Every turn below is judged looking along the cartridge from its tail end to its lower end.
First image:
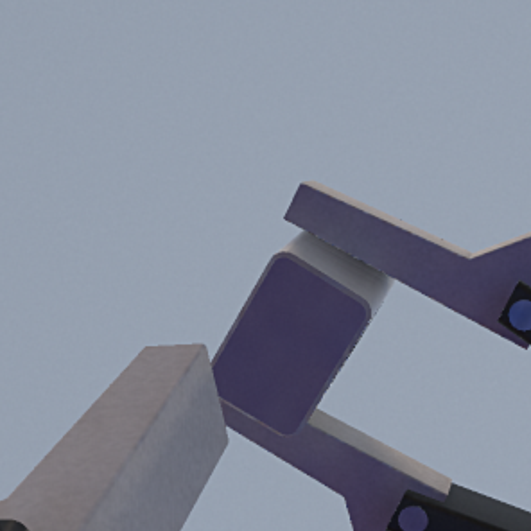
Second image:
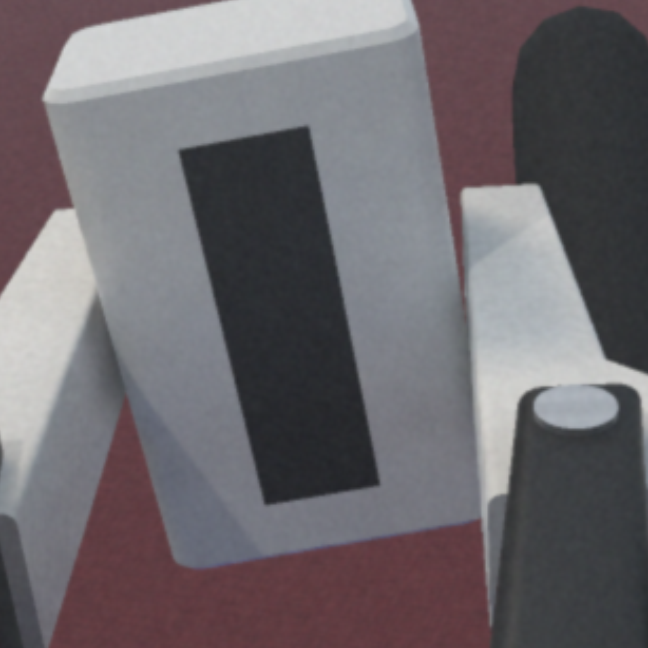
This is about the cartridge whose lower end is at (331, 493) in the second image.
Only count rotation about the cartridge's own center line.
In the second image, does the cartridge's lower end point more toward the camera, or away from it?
Away
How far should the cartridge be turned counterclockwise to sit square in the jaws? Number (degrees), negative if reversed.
-4
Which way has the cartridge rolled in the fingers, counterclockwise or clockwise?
Counterclockwise
